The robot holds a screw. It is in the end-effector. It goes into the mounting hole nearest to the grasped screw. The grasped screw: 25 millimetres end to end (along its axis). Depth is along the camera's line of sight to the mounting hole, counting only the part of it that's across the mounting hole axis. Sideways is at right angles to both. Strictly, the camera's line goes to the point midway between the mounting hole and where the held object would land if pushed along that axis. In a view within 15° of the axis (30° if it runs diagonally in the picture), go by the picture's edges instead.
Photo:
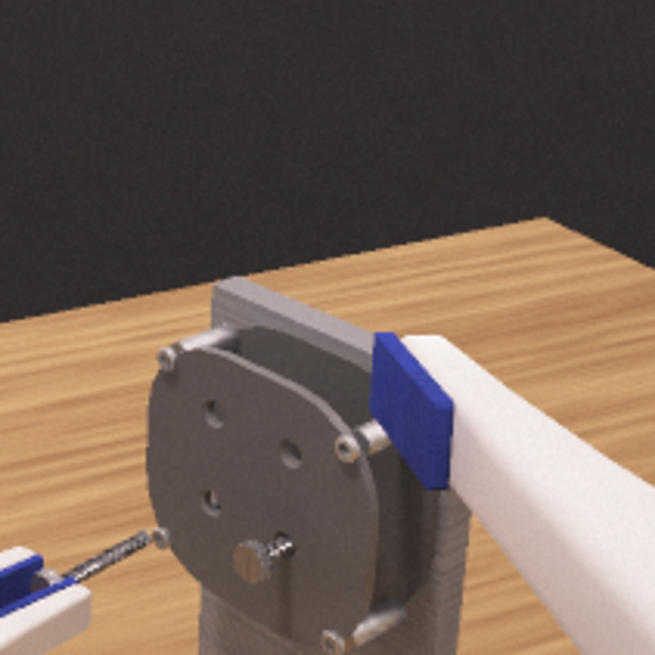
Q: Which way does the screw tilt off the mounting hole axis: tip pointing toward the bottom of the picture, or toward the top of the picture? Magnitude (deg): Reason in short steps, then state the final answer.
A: Tip at (146, 537)
10 mm back along its center line: (106, 559)
If it were straight, that would be at (104, 556)
The difference has a component of 3.4 px toward the bottom of the picture
At about 5.91 px/mm, that's 3.4 / 5.91 = 0.6 mm
Its tail end leans asin(0.6 / 10) = 3° that way, so its tip points toward the top of the picture
=> up, 3°
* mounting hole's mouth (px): (210, 503)
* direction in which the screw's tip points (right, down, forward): [0.77, -0.27, 0.57]
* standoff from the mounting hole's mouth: 15.6 mm
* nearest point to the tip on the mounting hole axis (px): (146, 531)
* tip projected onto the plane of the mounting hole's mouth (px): (209, 508)
